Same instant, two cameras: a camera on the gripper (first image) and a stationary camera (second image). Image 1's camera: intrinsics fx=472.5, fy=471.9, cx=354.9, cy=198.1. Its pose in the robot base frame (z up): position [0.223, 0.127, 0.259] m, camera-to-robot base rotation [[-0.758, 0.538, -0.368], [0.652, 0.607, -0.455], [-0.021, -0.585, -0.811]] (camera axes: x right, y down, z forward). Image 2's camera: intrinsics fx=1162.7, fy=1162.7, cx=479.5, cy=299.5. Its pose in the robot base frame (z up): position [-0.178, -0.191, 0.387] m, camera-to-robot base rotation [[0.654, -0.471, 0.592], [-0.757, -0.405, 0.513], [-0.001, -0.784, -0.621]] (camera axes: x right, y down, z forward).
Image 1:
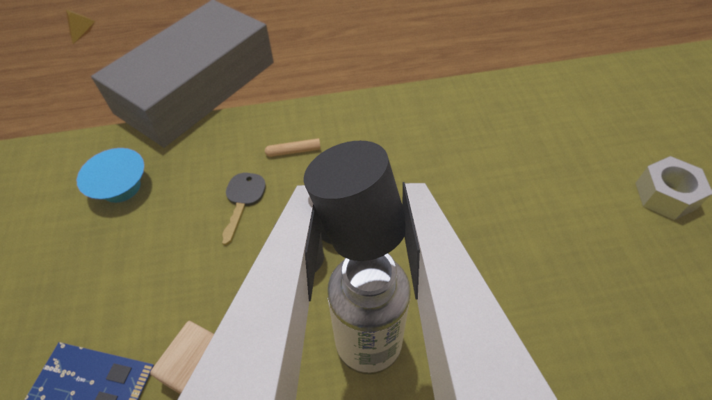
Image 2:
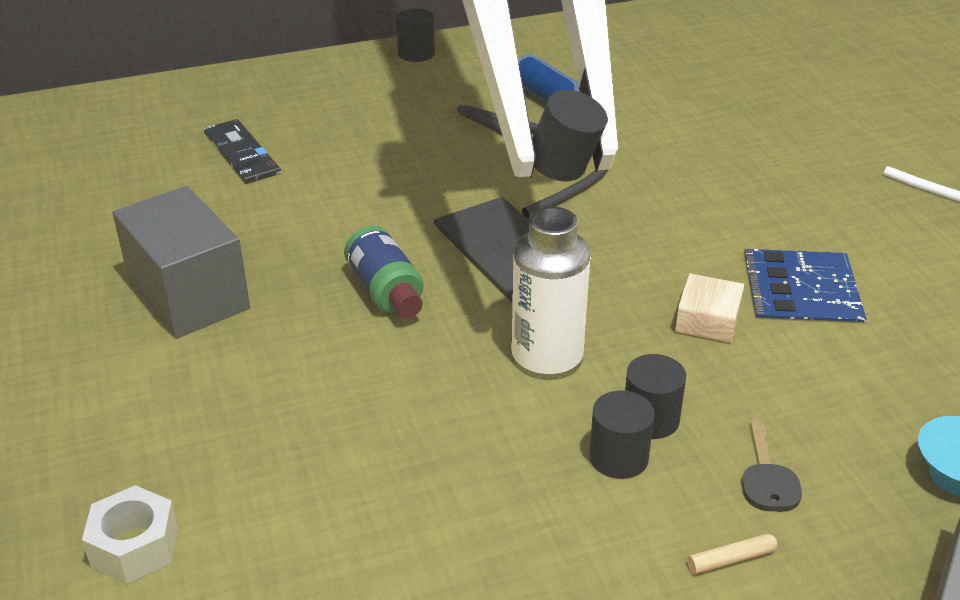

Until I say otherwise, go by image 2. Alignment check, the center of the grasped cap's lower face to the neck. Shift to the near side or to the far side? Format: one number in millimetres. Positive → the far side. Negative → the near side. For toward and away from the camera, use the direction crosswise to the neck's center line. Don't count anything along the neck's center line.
-1

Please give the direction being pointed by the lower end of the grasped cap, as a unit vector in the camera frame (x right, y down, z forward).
[-0.28, 0.64, 0.71]

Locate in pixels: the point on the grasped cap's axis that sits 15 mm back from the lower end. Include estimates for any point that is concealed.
[567, 134]

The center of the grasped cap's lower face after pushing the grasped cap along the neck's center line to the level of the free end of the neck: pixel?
[553, 218]

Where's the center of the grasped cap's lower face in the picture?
[556, 160]

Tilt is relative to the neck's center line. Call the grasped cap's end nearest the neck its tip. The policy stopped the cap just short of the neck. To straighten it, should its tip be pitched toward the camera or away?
Its tip should be pitched toward the camera.

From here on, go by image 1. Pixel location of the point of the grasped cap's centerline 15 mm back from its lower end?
[357, 199]

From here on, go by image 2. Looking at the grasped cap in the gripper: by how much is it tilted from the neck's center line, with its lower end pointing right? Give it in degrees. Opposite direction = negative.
-16.9

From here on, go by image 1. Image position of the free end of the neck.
[369, 270]

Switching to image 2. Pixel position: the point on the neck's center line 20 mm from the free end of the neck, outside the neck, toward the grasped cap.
[555, 181]

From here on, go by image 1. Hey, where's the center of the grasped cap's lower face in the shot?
[369, 230]

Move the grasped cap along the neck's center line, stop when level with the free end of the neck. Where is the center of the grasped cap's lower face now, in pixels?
[368, 272]

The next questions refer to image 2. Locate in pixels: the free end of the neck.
[553, 219]

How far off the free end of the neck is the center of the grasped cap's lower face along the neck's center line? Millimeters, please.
30 mm
